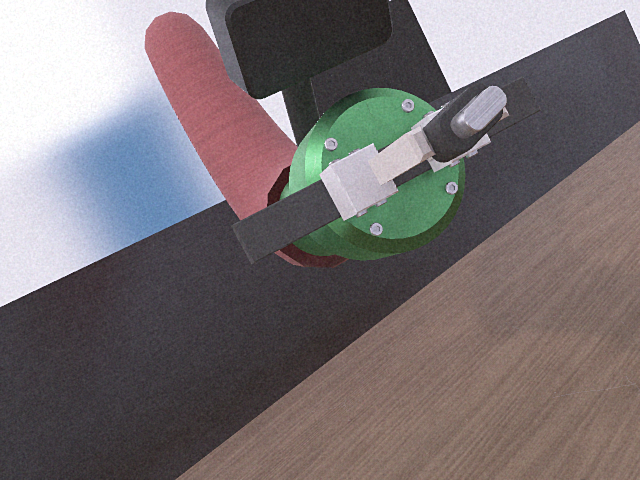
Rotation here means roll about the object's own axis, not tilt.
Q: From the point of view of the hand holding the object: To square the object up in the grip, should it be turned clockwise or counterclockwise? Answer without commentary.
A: Counterclockwise
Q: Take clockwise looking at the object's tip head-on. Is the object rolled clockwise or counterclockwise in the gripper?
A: Counterclockwise
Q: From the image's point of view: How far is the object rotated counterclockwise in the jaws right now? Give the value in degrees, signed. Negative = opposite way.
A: 16
